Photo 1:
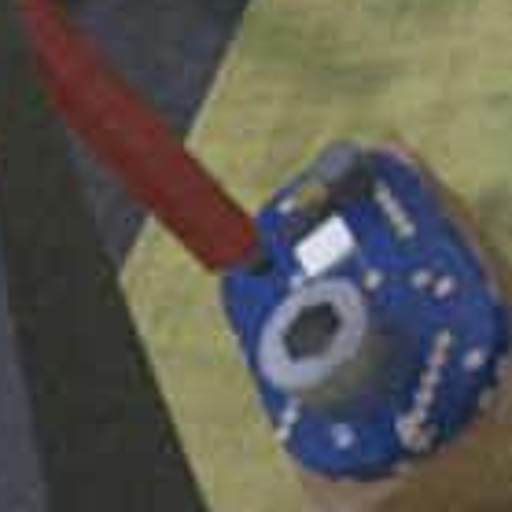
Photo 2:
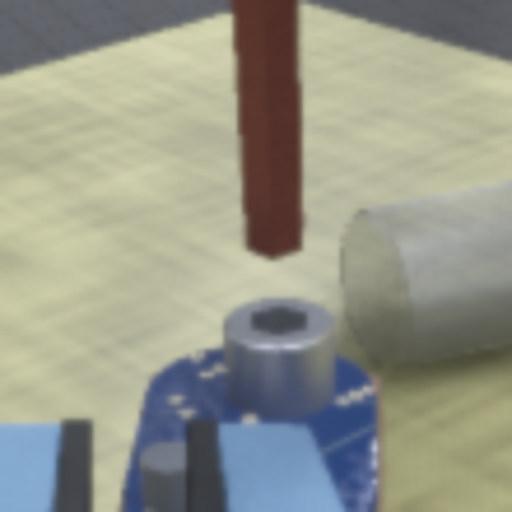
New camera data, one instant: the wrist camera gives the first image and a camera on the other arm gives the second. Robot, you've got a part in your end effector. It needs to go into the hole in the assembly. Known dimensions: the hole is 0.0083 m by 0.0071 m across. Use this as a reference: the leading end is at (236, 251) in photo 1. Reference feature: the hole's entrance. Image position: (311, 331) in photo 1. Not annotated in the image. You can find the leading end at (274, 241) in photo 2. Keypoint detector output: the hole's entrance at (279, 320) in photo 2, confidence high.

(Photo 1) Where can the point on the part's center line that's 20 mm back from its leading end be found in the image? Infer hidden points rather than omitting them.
(114, 121)
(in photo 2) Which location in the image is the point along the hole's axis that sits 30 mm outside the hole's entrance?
(276, 87)
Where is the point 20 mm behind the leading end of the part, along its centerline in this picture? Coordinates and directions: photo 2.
(269, 104)
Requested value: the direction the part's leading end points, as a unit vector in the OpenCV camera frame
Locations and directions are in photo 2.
[0.10, 0.63, 0.77]
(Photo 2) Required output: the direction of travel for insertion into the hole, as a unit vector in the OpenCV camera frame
[0.06, 0.84, 0.54]
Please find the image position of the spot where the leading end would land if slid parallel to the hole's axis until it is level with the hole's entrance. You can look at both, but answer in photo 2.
(275, 336)
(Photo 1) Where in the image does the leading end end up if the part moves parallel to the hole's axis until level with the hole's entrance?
(300, 306)
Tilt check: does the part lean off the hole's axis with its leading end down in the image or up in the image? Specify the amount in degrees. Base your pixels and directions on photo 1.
5.1 degrees down
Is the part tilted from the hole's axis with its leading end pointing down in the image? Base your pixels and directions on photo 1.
yes
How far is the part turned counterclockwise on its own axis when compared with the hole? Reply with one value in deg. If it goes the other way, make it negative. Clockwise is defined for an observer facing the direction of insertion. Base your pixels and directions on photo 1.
-1.8
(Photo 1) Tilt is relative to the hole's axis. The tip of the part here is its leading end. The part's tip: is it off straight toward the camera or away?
Toward, by 17.4°.
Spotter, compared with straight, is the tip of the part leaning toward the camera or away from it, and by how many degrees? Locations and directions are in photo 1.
Toward the camera, 17.4°
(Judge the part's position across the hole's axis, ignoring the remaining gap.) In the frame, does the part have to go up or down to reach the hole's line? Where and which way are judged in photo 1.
It has to go down in the frame.
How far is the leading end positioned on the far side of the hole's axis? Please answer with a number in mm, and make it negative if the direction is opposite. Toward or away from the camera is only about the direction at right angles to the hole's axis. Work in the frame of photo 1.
4
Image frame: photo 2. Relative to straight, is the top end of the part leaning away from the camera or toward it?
It leans 18.1 degrees toward the camera.
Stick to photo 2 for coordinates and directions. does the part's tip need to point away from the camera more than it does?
no
